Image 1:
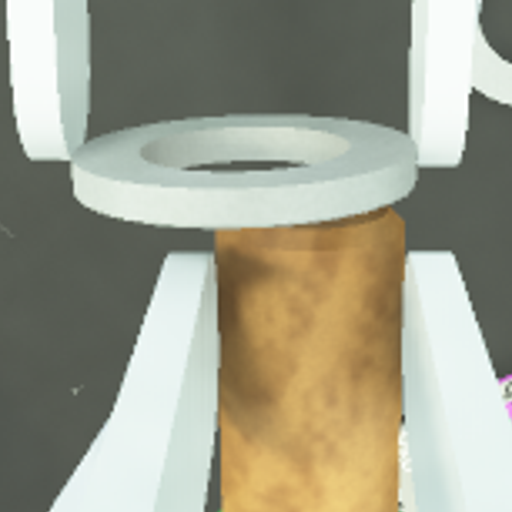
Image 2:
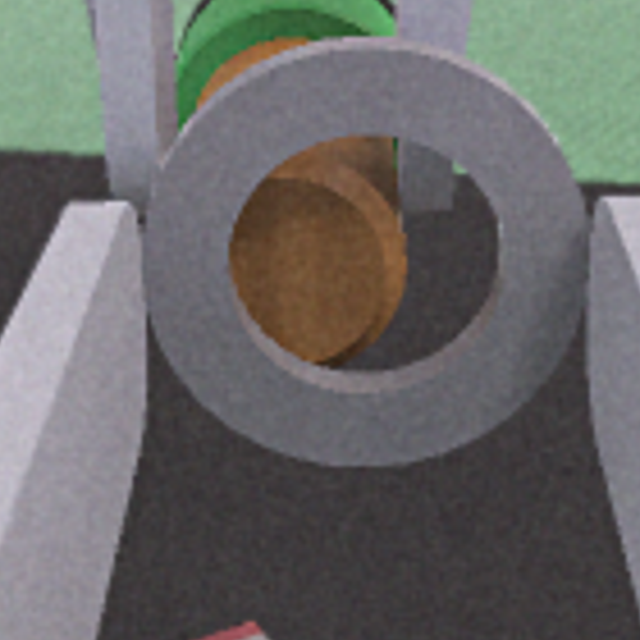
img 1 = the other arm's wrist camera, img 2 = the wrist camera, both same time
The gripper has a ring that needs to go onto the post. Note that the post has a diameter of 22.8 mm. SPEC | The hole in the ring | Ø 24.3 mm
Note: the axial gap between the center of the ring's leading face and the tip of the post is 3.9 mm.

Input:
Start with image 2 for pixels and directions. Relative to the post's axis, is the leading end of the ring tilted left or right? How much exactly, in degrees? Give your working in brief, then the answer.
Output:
Leading end at [364, 249]
10 mm back along its center line: [369, 292]
If it were straight, that would be at [366, 292]
The difference has a component of 2.7 px right
At about 11.88 px/mm, that's 2.7 / 11.88 = 0.2 mm
Its rear end leans asin(0.2 / 10) = 1° that way, so its leading end points left
Answer: left, 1°

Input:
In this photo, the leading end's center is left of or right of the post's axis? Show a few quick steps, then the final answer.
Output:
Leading end at [364, 249], post at [283, 274]
Gap along the axis ≈ 3.9 mm
Pushed straight on, it lands at [363, 234]
Its miss has a component of 80.0 px right
Scale that way ≈ 10.92 px/mm
Offset = 80.0 / 10.92 = 7.3 mm
Answer: right

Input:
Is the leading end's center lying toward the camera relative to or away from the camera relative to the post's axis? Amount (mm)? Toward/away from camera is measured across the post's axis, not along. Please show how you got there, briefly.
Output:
Image 2: leading end at [364, 249], post at [283, 274]
Image 1: leading end at [246, 183], post at [310, 207]
Let g be the gap along the axis, d the offset away from image 2's camera, and s the offset to the right in image 2
s ≈ 7.3 mm
In image 2 it looks -2.7 mm out along the axis: 0.37 g + 0.93 d - 0.05 s = -2.7
In image 1 it looks 2.8 mm out along the axis: 0.97 g + 0.26 d + 0.01 s = 2.8
Solving: g = 3.9 mm, d = -4.1 mm
Answer: toward, 4.1 mm
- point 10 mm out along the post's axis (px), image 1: [310, 124]
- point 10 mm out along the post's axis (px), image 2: [281, 317]
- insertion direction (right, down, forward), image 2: [-0.01, -0.38, 0.93]
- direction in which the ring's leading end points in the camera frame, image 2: [-0.03, -0.38, 0.92]
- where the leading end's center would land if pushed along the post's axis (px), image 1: [246, 216]
